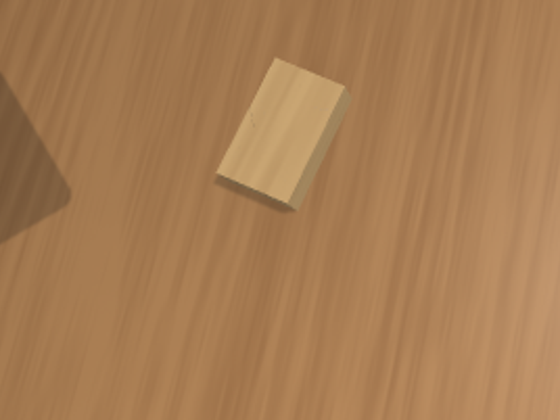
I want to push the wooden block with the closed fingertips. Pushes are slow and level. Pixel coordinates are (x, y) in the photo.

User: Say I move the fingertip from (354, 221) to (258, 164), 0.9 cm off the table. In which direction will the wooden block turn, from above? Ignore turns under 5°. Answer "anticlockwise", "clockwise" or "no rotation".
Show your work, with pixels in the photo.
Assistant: In the photo, it goes mostly left.
The center of mass is at (286, 134).
The push's line passes below the center of mass.
Pushing left, below the center of mass, turns it clockwise.
Answer: clockwise
